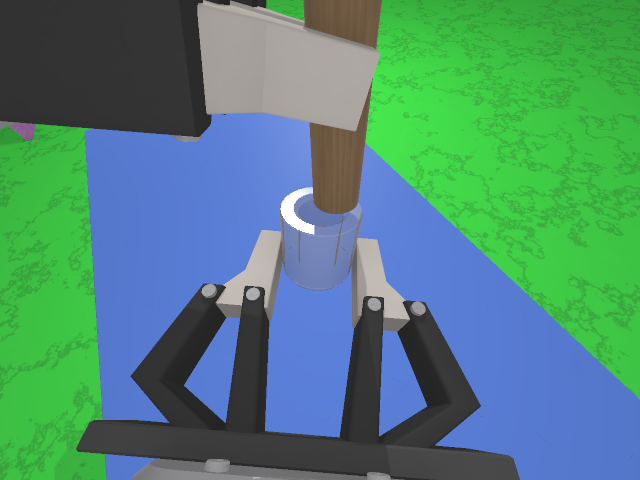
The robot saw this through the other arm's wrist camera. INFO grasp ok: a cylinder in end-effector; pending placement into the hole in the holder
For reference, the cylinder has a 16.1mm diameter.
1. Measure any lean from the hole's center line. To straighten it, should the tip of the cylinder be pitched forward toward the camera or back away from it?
The tip should be pitched forward toward the camera.
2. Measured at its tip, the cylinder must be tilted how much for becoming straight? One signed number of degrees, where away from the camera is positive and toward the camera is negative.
-4°
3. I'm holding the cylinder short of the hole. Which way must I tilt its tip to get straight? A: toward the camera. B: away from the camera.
A
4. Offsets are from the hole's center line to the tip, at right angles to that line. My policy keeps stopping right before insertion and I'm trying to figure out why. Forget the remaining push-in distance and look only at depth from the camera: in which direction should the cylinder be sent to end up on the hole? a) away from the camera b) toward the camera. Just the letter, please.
a
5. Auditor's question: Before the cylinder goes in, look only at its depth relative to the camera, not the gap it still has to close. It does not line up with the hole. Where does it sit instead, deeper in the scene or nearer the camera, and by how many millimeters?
Nearer the camera, 1.0 mm
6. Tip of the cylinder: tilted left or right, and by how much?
Right by 4°
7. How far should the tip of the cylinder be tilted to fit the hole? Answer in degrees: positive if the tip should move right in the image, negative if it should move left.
-4°
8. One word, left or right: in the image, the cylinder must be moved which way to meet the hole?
left
